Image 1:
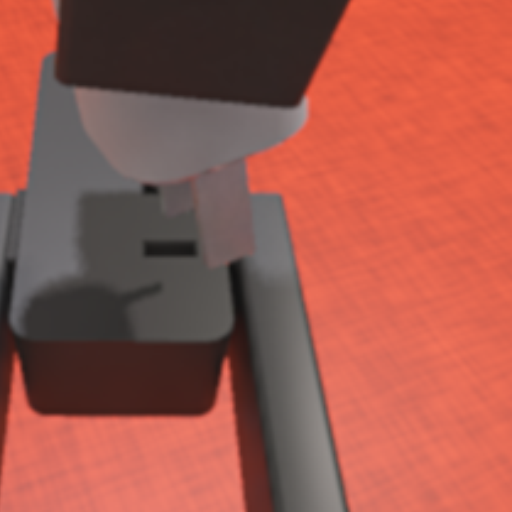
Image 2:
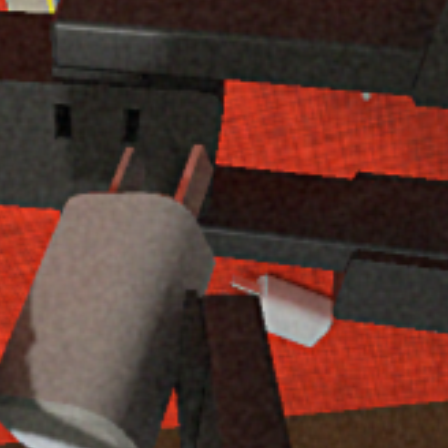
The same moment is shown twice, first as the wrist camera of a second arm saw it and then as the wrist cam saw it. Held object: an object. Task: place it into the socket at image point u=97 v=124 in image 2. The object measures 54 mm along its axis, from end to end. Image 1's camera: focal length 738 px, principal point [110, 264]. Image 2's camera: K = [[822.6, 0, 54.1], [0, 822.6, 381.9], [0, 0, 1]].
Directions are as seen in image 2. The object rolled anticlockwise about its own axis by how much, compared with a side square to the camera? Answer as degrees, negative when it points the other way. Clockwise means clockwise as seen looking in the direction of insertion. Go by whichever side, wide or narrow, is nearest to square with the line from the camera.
33.1

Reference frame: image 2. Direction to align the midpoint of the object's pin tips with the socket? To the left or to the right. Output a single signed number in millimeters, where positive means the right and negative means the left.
-14

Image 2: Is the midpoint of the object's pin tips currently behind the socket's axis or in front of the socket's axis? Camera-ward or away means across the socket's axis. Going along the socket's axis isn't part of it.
in front

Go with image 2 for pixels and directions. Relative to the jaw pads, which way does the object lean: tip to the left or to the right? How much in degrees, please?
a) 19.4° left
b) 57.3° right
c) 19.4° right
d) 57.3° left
c

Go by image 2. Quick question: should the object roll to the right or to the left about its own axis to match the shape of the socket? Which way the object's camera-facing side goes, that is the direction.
right

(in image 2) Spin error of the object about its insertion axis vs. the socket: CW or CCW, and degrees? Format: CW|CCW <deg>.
CCW 21.9

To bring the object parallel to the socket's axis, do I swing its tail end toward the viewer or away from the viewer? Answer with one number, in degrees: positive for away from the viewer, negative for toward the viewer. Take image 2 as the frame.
-12.5

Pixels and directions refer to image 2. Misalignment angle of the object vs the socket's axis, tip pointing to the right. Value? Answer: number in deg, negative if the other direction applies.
10.7

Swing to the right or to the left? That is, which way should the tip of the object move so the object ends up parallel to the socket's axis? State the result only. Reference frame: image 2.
left

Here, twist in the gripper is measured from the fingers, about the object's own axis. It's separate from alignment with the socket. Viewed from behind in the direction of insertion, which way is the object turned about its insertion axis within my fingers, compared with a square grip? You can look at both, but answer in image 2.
Anticlockwise

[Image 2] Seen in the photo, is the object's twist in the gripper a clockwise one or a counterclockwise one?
It's a counterclockwise twist.
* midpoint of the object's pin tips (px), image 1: [207, 233]
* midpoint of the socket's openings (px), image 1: [168, 216]
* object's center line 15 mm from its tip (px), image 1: [191, 130]
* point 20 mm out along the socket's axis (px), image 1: [176, 113]
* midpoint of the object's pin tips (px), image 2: [170, 157]
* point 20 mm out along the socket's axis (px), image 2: [82, 200]
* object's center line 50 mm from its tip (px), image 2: [72, 416]
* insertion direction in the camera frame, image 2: [0.16, -0.82, 0.55]
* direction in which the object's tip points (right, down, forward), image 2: [0.34, -0.87, 0.34]
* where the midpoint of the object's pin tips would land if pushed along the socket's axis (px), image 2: [175, 112]
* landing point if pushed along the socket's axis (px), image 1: [199, 290]

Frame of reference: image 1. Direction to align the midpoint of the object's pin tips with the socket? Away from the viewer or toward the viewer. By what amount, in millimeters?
away, 14 mm

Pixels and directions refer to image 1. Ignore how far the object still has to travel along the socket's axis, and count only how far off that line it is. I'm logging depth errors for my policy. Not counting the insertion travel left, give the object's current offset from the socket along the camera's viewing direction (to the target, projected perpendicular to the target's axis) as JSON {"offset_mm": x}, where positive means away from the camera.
{"offset_mm": -14}
